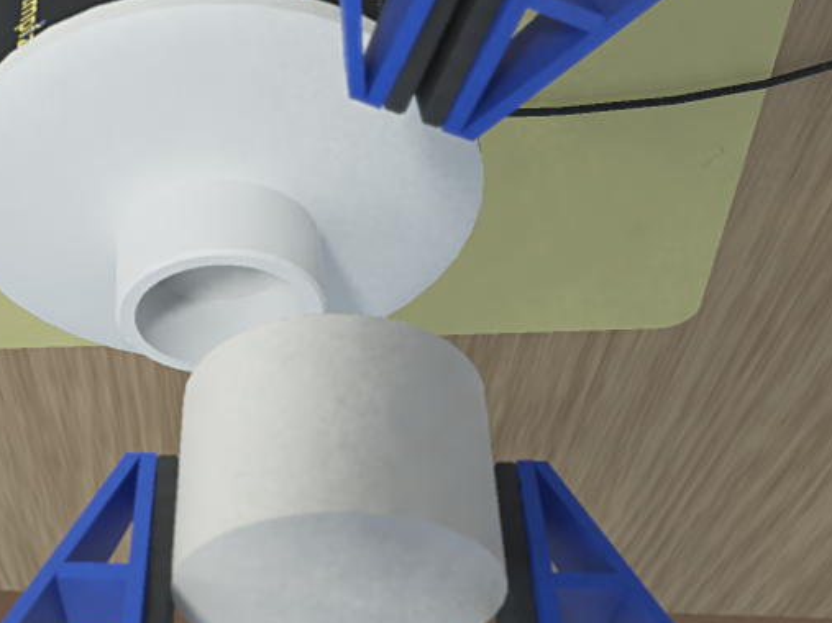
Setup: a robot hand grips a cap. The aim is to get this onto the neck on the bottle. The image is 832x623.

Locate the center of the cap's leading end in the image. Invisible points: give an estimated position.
(333, 404)

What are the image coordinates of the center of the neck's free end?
(221, 318)

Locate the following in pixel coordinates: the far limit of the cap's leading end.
(332, 481)

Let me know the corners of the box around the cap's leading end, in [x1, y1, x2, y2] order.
[185, 311, 483, 481]

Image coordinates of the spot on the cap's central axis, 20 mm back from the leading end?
(337, 573)

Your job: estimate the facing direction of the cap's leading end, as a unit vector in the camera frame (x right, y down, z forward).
[0.02, -0.77, 0.64]

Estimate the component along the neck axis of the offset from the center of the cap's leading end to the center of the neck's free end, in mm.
23.9 mm

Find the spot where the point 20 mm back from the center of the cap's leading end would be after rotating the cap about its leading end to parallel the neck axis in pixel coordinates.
(349, 577)

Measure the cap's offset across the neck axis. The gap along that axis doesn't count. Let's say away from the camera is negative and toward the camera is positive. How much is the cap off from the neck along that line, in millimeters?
+16.1 mm

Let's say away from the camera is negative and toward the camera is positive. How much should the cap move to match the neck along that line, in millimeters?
-16.1 mm

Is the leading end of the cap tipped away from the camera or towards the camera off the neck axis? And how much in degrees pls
Away, 2.9°

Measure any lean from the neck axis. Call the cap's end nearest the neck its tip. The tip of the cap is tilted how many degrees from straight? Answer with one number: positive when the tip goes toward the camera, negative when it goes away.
-2.9°

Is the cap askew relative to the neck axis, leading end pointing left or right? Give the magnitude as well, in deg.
Right, 3.3°

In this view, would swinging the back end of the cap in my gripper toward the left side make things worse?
Yes

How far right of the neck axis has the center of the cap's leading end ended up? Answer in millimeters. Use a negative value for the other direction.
12.7

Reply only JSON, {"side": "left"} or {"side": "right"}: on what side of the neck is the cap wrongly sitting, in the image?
{"side": "right"}

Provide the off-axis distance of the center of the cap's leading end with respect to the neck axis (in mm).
20.5 mm
